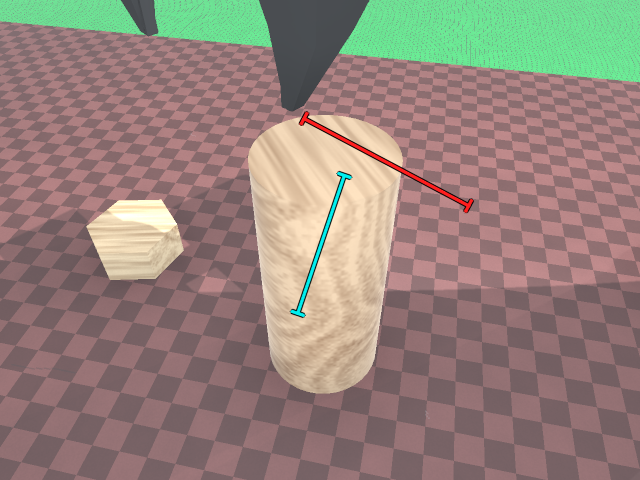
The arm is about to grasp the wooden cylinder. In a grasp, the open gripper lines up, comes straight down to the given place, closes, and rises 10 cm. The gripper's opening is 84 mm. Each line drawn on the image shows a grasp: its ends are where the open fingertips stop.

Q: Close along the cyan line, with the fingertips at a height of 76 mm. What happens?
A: It's held firmly, and lifts cleanly.

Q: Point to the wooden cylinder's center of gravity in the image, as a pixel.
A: (323, 268)
